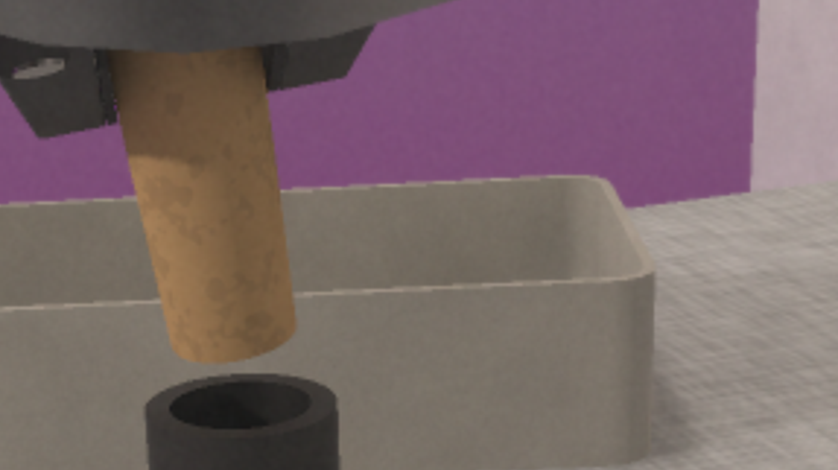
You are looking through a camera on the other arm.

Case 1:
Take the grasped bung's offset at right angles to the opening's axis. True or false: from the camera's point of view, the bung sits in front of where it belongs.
False
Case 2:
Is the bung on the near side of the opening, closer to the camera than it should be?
No
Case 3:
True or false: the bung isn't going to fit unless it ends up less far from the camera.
True
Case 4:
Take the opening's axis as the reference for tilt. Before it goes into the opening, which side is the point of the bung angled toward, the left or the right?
It's angled toward the right.
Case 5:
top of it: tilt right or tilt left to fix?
right
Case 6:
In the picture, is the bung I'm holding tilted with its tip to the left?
No
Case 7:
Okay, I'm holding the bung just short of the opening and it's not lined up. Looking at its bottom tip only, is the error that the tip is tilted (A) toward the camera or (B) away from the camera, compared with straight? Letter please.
B
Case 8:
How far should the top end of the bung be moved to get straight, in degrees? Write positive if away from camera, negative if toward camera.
+7°
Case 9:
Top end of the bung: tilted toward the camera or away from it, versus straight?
Toward
